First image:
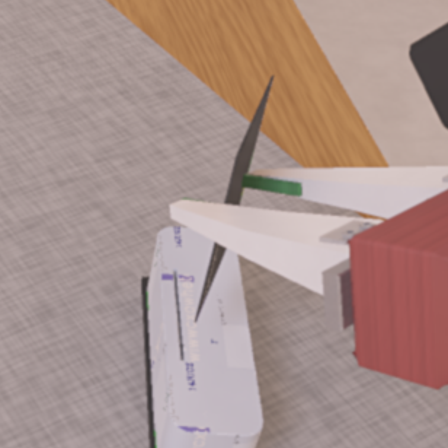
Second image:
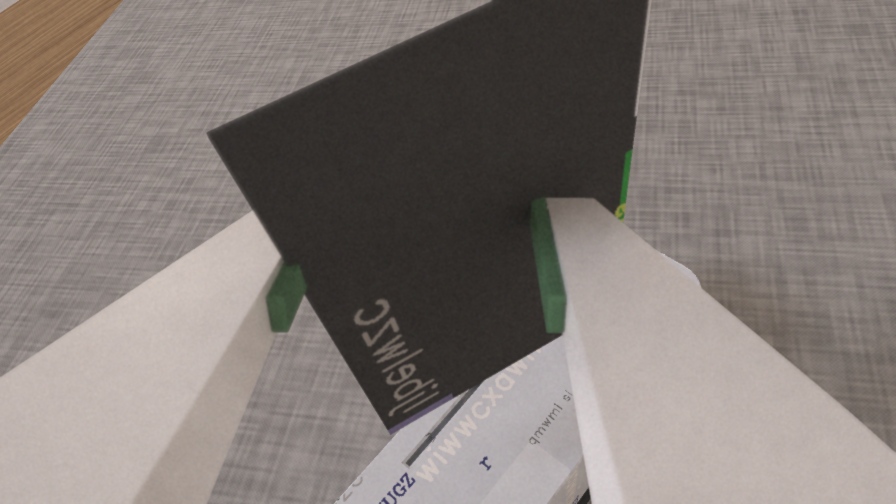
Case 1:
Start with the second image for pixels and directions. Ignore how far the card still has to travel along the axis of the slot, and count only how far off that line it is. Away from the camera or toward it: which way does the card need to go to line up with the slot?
away
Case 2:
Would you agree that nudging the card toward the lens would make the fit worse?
Yes
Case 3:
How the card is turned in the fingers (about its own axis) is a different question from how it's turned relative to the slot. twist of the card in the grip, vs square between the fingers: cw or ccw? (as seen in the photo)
ccw
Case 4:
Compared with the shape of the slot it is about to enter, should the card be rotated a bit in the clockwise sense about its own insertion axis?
No
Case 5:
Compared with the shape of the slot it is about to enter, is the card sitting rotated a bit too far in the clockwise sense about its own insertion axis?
Yes
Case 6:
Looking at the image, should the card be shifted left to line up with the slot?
Yes
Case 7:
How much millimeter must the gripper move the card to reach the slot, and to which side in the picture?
5.3 mm to the left
